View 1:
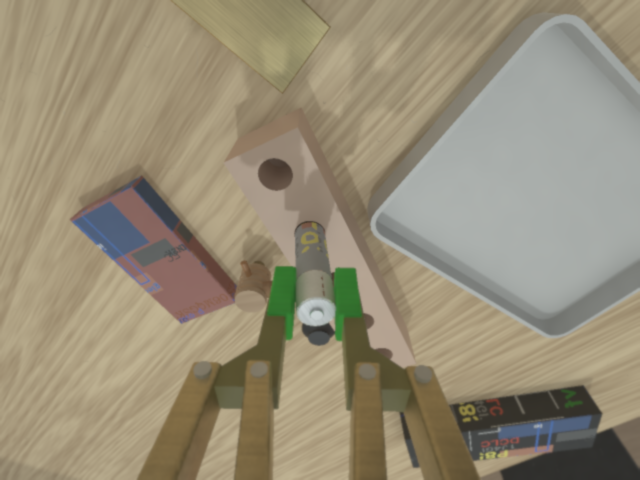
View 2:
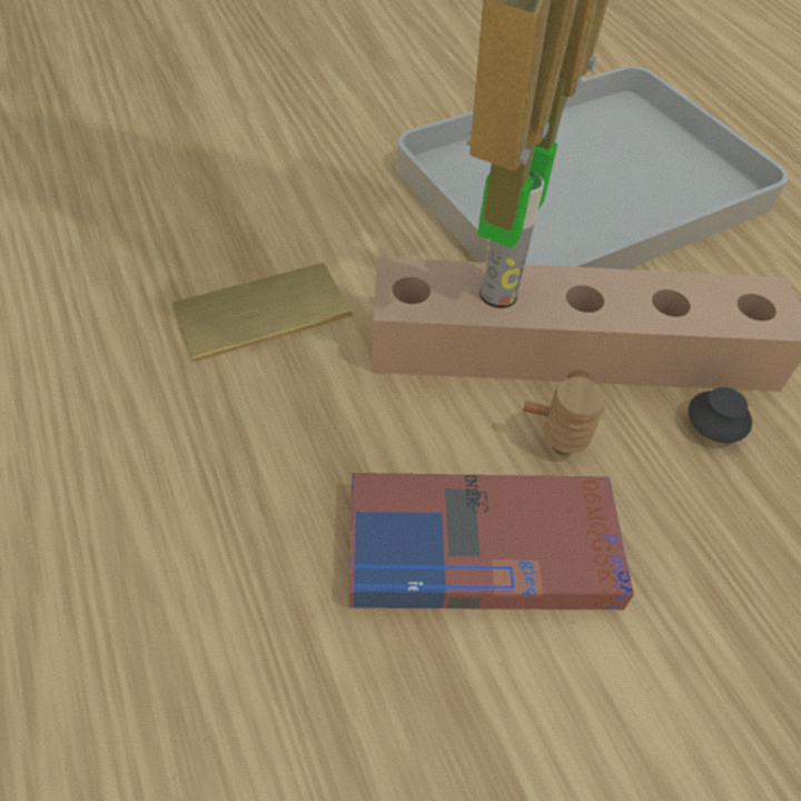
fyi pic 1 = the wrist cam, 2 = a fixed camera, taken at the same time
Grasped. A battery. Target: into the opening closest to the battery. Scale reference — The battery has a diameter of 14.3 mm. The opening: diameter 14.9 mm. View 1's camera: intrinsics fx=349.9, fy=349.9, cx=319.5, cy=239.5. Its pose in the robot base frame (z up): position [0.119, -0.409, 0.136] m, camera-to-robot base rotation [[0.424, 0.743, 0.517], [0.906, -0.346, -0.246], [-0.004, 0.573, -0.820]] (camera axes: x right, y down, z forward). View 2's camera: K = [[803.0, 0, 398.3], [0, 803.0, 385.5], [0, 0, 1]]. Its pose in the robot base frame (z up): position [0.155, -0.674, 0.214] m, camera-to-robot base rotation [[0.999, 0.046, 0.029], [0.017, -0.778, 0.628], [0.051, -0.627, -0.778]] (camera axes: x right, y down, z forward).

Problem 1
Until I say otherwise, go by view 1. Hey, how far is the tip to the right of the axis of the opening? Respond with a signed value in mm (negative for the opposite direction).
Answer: 0.0

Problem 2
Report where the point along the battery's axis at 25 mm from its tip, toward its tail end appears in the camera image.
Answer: (312, 268)

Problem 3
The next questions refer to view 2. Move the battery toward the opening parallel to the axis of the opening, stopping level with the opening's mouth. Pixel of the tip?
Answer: (498, 294)

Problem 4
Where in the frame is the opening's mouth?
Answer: (498, 294)

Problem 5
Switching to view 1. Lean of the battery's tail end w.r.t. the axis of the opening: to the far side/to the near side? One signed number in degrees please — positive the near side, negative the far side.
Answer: 1

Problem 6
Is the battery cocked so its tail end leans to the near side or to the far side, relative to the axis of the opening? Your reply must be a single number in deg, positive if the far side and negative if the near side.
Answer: -1

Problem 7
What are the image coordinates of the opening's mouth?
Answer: (310, 234)

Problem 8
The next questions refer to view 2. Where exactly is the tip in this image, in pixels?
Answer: (498, 293)

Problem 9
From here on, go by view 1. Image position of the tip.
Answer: (310, 234)

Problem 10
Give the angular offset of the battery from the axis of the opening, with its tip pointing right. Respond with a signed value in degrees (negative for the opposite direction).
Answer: -4

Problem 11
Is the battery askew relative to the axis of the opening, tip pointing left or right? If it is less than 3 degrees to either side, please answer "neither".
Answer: Left

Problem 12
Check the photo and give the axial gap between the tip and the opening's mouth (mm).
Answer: 0.6 mm

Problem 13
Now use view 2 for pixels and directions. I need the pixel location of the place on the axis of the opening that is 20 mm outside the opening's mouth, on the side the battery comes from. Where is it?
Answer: (506, 255)

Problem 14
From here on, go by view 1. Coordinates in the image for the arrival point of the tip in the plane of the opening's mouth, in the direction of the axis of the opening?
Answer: (310, 234)
